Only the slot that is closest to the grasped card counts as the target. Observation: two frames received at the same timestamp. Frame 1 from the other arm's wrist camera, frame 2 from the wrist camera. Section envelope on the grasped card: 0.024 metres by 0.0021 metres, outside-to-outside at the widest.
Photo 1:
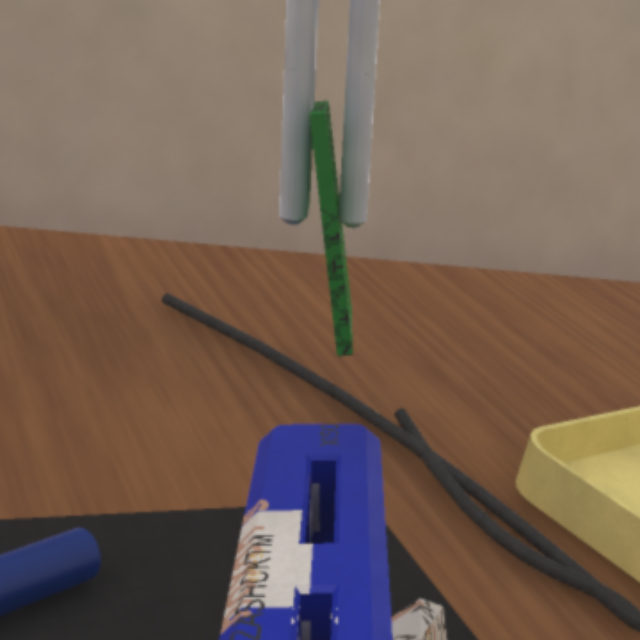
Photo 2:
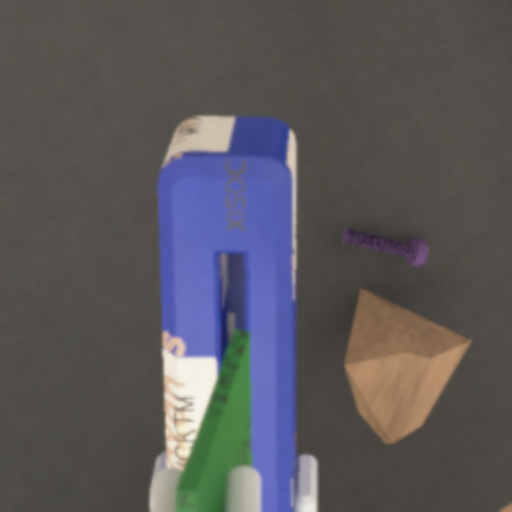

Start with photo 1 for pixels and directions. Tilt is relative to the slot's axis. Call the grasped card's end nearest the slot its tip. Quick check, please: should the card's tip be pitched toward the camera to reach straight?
No

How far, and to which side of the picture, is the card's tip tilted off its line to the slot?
6° to the right

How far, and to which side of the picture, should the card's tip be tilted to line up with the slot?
6° to the left

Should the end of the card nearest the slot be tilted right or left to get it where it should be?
left

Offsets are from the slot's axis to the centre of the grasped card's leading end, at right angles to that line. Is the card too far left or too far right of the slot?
right

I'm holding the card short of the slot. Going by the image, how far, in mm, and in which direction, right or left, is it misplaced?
3.6 mm, right

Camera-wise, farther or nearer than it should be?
Farther

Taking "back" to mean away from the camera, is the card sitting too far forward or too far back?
too far back
